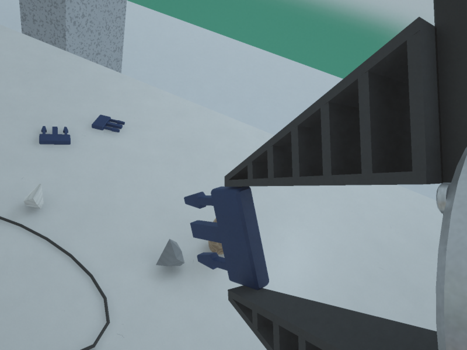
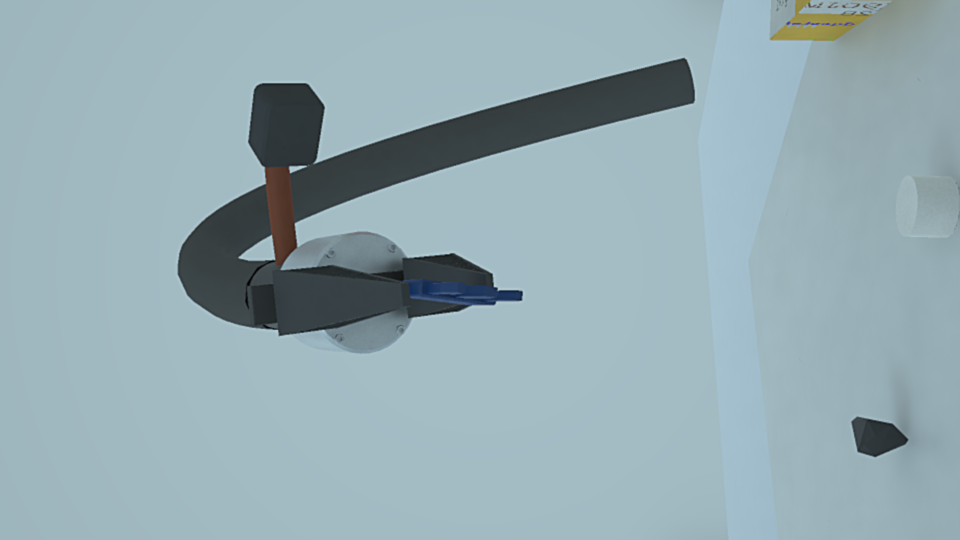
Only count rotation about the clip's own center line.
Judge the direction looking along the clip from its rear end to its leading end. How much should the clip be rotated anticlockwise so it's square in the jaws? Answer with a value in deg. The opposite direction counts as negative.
-12

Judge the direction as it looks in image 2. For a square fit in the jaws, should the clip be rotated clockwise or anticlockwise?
anticlockwise

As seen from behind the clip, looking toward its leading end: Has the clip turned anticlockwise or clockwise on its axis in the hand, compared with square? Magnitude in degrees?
anticlockwise, 12 degrees
